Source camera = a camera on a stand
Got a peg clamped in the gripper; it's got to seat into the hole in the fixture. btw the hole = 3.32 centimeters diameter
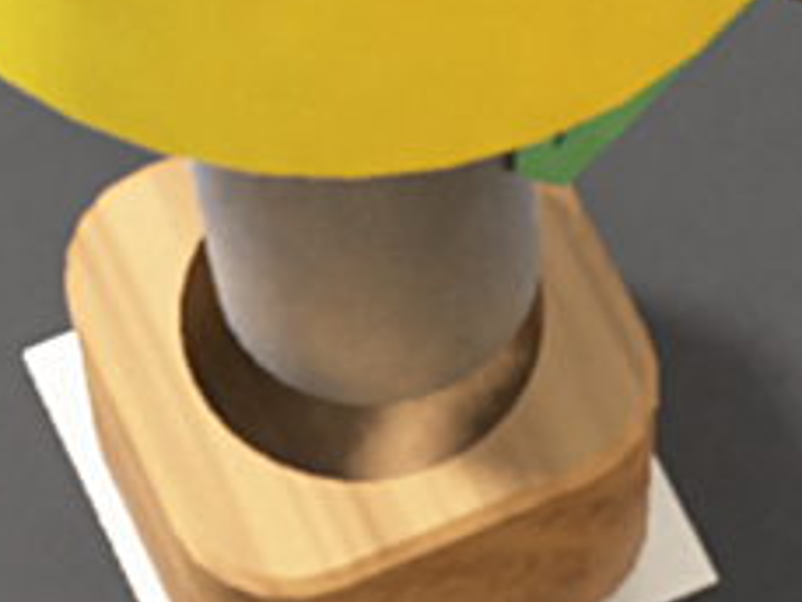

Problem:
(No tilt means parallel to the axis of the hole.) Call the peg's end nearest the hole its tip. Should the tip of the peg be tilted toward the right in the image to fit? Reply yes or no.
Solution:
no
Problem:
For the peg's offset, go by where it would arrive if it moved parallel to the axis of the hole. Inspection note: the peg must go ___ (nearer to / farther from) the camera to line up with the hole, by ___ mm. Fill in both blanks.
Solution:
Nearer to, 4 mm
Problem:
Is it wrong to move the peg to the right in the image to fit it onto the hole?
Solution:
Yes
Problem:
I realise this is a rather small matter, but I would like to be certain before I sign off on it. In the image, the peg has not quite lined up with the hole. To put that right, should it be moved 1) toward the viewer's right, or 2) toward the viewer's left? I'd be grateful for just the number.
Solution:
2
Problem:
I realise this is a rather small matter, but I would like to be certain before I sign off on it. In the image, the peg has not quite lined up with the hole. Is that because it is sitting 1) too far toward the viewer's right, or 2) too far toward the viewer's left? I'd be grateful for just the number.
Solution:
1
